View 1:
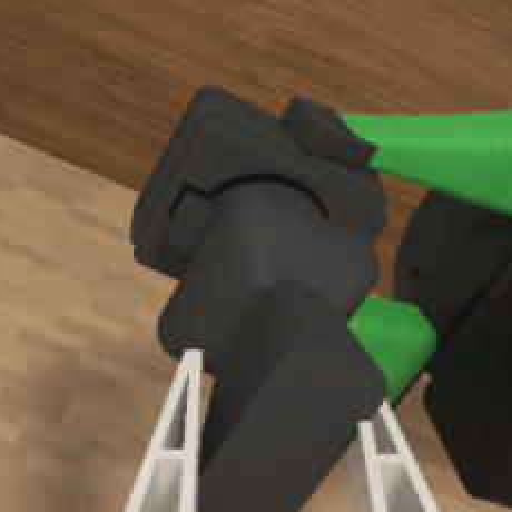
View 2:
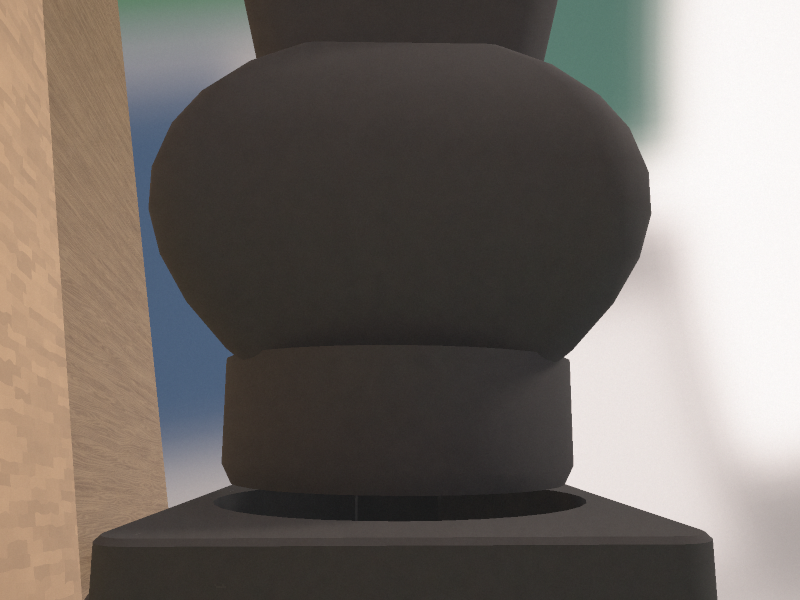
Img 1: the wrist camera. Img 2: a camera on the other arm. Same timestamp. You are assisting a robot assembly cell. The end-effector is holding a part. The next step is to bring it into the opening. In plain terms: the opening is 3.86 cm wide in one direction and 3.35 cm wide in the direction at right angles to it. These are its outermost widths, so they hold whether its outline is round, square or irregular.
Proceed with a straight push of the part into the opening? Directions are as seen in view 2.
Yes. It's lined up and straight, so guide it straight in.
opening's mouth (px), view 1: (259, 238)
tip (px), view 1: (259, 242)
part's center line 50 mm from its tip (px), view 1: (274, 374)
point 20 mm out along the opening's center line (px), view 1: (264, 283)
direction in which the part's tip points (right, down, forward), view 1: [-0.03, -0.50, 0.86]
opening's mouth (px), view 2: (400, 497)
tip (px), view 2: (397, 480)
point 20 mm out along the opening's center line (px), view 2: (399, 285)
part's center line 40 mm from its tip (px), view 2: (400, 79)
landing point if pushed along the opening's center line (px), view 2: (397, 497)
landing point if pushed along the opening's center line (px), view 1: (259, 239)

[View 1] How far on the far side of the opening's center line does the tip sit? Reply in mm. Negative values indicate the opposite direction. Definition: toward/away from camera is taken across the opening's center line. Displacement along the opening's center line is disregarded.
0
